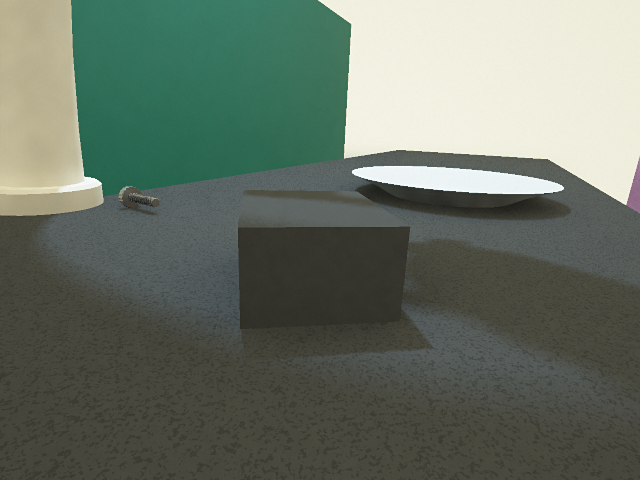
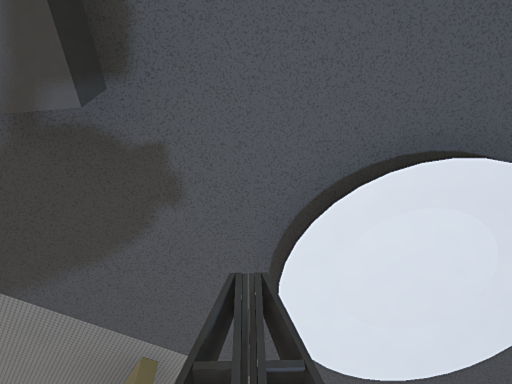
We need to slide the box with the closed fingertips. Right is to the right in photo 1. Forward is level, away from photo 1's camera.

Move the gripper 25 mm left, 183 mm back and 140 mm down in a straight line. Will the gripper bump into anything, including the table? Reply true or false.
true
